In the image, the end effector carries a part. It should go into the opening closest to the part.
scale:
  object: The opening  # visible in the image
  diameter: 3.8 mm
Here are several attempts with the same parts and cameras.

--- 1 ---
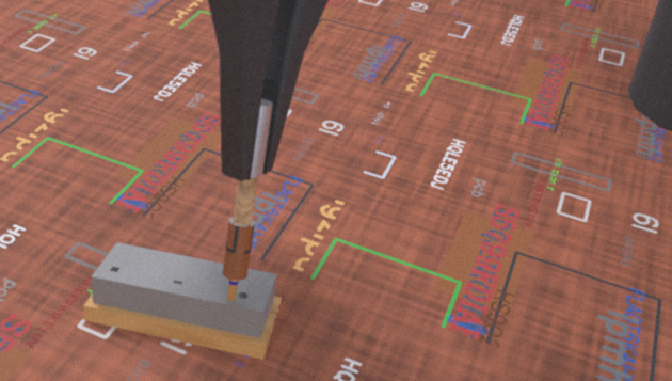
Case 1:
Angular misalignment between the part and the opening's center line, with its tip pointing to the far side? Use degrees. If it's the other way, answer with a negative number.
-9

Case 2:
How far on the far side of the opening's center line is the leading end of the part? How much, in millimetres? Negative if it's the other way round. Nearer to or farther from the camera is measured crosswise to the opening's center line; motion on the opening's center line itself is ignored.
-3.5

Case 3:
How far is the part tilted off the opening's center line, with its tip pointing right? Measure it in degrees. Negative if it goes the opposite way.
-3

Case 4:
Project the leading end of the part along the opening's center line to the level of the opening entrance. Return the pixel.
x=231, y=300

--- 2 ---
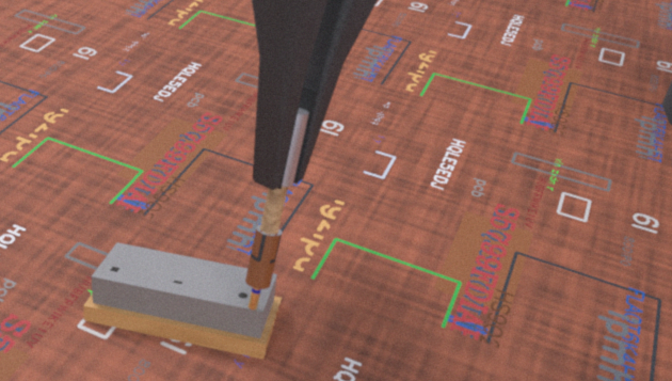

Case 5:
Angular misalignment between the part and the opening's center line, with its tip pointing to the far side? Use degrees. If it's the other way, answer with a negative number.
-8

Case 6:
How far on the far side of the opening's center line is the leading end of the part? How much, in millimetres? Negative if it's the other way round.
-8.1

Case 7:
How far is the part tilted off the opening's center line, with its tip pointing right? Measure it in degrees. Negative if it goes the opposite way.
-6

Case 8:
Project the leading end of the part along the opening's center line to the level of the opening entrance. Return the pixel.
x=252, y=309

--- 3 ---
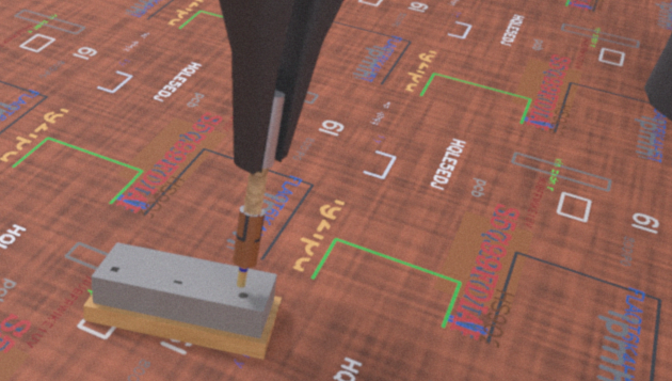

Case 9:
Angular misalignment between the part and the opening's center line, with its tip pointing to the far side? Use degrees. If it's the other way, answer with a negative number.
-5

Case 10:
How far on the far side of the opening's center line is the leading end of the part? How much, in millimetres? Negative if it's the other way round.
2.1

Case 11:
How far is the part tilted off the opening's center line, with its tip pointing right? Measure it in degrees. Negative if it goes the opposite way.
-4

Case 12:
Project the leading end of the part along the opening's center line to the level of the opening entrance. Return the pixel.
x=240, y=291

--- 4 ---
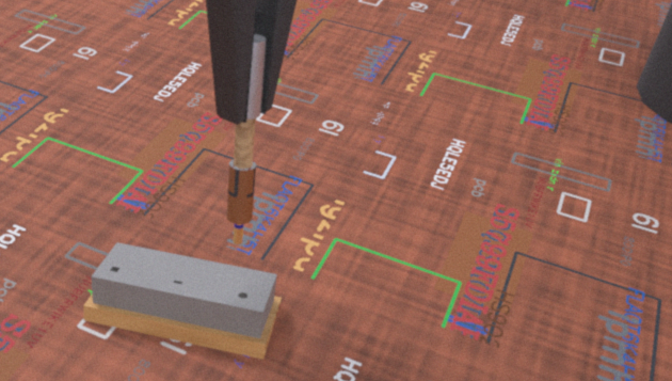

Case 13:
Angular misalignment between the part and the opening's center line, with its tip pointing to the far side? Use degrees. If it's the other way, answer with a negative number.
-1

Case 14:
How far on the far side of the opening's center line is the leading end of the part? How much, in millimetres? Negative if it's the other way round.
2.5

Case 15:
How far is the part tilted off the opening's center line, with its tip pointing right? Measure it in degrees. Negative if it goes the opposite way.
1

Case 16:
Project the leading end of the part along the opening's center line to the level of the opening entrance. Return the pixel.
x=234, y=290

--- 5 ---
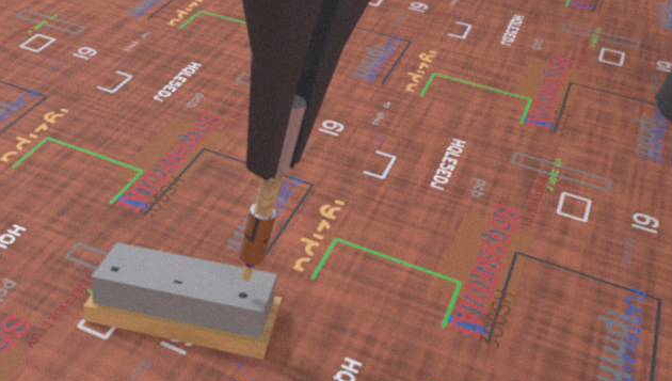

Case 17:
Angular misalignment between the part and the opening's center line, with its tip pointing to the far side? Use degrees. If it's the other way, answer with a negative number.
6

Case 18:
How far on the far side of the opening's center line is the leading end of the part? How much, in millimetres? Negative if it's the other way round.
0.9

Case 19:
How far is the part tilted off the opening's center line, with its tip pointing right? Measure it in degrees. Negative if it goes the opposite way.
-7

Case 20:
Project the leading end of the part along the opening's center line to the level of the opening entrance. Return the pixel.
x=244, y=294

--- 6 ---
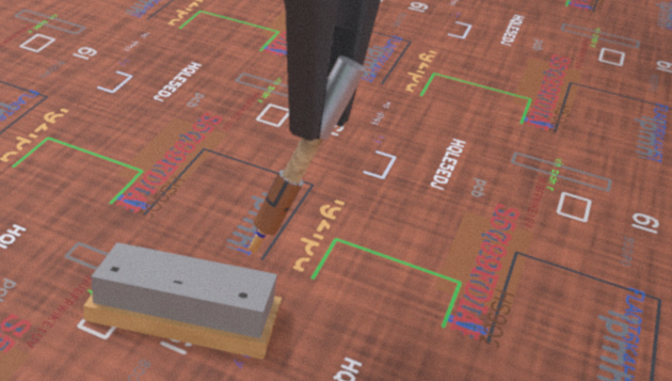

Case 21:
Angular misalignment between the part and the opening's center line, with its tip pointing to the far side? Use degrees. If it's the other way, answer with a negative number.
-3

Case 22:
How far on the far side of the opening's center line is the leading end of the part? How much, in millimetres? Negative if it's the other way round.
-1.9

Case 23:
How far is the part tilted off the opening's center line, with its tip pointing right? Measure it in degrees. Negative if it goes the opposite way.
-20

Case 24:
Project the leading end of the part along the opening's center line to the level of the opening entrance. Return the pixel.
x=248, y=298

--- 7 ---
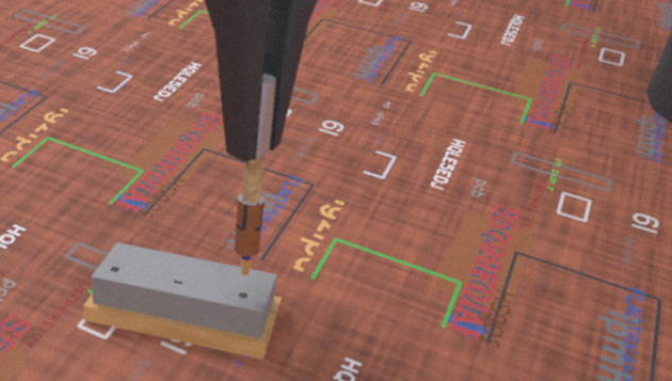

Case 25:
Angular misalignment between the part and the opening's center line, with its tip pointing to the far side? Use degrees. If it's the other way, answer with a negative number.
0

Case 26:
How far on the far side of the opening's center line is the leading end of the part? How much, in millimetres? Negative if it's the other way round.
0.0

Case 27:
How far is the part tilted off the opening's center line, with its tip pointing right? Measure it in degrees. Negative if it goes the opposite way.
0

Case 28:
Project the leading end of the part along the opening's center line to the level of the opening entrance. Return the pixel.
x=242, y=295

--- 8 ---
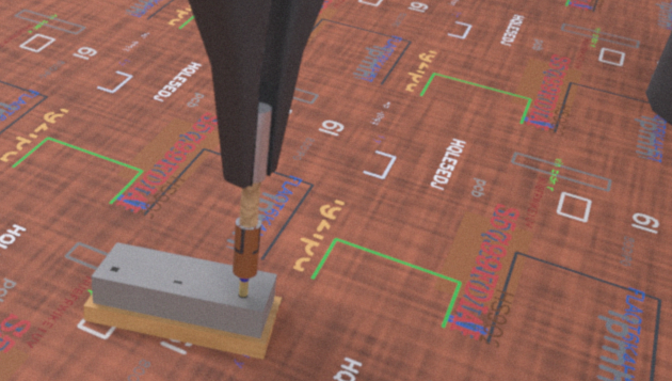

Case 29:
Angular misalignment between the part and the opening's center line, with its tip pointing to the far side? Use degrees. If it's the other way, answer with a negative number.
0

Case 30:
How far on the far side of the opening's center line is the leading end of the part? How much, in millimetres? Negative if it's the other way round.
0.0

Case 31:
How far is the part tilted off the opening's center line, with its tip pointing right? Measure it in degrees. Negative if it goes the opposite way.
0

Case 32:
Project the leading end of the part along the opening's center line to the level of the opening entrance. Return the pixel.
x=243, y=295
